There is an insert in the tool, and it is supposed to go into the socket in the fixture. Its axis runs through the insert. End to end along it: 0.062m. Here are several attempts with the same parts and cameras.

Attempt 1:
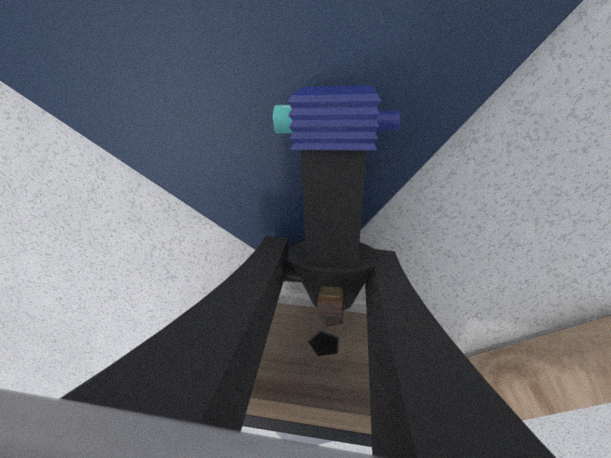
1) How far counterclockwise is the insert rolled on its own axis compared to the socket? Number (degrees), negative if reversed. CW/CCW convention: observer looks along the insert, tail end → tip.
-0.2
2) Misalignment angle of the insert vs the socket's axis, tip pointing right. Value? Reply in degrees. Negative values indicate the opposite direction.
4.0
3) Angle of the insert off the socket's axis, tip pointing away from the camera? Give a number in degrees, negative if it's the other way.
3.6

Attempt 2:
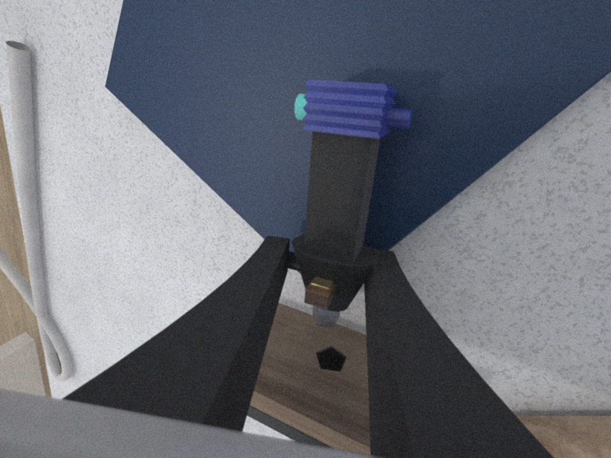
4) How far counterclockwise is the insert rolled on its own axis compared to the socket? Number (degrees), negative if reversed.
1.8
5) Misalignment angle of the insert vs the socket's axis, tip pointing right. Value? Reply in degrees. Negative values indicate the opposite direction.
0.5
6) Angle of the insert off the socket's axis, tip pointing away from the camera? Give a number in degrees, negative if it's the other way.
-3.1

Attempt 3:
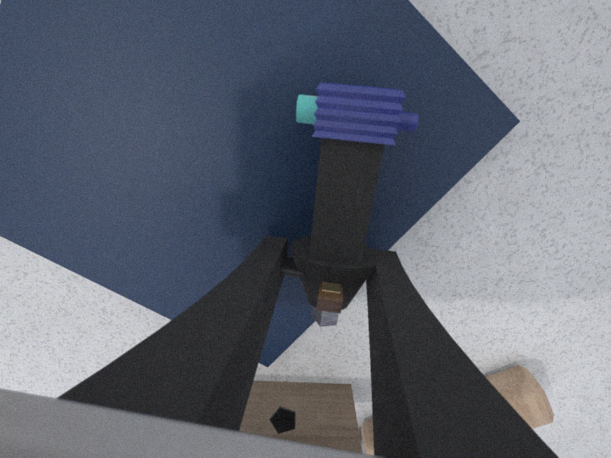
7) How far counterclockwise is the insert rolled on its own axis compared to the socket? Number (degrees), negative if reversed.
-7.3
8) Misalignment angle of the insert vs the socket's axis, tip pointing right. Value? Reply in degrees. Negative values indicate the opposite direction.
-0.4
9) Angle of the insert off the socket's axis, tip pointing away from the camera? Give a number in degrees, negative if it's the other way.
-0.1

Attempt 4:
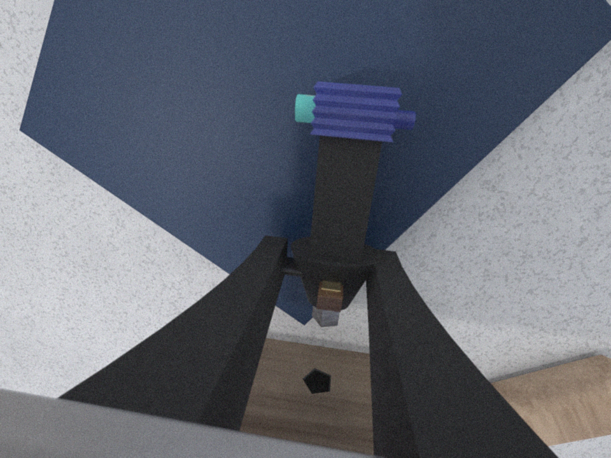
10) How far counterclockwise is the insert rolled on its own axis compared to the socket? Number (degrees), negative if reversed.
0.0
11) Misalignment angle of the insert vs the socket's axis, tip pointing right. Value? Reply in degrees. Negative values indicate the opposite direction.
-0.1
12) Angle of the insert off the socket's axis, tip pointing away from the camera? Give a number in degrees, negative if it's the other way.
-0.1
